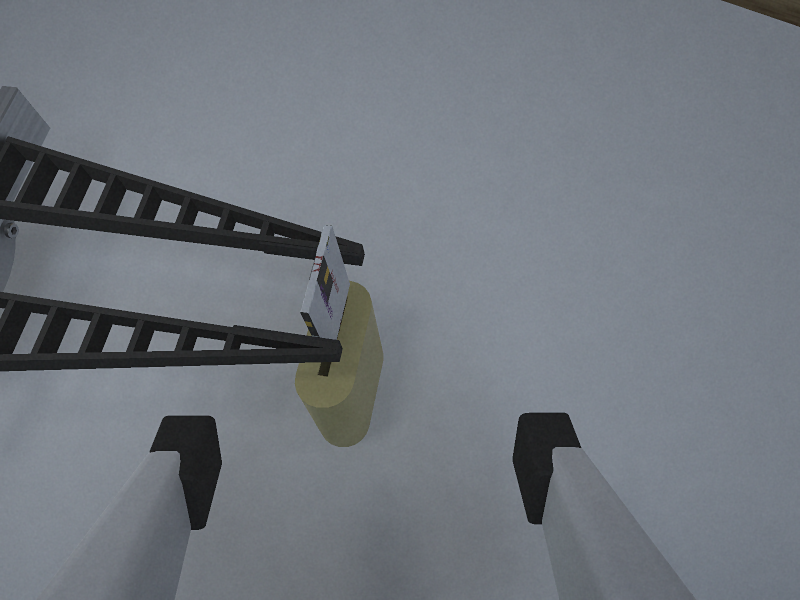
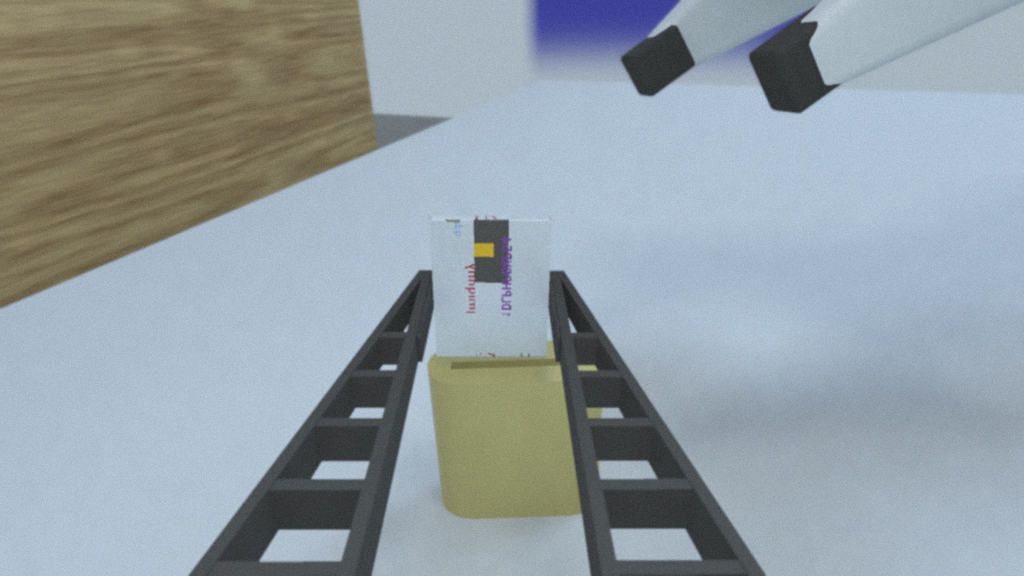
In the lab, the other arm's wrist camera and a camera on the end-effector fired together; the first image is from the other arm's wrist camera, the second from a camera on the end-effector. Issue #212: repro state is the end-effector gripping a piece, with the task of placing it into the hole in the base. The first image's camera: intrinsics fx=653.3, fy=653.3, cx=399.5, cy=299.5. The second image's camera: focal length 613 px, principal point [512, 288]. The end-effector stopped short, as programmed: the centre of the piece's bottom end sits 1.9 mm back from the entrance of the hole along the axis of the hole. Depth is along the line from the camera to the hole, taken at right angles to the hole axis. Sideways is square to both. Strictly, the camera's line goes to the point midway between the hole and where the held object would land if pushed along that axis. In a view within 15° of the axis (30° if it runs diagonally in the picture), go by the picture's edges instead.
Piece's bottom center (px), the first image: [337, 321]
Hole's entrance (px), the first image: [333, 334]
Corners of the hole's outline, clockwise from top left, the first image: [338, 296], [347, 297], [327, 376], [317, 374]
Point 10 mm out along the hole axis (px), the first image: [327, 319]
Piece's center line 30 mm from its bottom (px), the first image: [318, 271]
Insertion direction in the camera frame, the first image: [0.07, 0.47, 0.88]
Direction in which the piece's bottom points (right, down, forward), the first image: [0.07, 0.43, 0.90]
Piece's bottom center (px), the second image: [491, 354]
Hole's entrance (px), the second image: [507, 363]
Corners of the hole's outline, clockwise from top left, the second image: [452, 361], [562, 358], [563, 365], [451, 368]
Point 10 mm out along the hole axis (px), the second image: [505, 324]
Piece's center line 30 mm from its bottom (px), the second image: [490, 227]
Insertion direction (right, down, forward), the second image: [0.03, 0.89, 0.45]
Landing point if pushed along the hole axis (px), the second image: [492, 361]
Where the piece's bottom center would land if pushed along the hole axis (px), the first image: [338, 324]
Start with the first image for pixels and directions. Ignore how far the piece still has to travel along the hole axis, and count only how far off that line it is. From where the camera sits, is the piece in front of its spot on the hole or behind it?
behind
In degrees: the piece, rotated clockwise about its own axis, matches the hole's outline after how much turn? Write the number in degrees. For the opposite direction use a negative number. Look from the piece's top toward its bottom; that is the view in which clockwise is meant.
0.0
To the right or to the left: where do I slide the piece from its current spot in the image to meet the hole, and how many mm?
To the left, 2 mm
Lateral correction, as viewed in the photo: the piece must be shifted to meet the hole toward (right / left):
Left
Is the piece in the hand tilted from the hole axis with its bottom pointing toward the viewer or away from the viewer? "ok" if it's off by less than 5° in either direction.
ok
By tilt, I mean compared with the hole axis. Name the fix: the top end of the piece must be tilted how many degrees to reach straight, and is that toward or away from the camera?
2.2 degrees away from the camera
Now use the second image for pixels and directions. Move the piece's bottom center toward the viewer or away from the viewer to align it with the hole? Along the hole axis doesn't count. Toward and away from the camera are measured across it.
Toward
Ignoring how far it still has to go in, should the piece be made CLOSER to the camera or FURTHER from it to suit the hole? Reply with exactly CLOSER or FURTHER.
CLOSER
